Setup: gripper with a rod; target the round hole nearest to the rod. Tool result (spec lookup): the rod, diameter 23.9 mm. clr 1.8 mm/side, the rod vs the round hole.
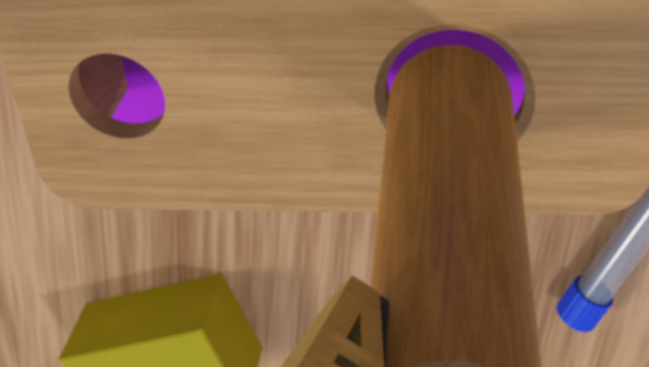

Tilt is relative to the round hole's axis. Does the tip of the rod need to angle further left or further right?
Further right
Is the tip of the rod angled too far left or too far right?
Too far left
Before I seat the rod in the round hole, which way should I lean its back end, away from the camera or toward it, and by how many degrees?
Away from the camera, by 4 degrees.
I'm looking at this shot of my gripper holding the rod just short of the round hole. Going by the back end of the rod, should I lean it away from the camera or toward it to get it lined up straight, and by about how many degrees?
Away from the camera, 4°
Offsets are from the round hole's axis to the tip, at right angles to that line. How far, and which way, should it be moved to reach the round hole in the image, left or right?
1 mm right
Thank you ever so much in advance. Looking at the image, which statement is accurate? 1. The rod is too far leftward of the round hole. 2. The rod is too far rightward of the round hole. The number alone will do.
1
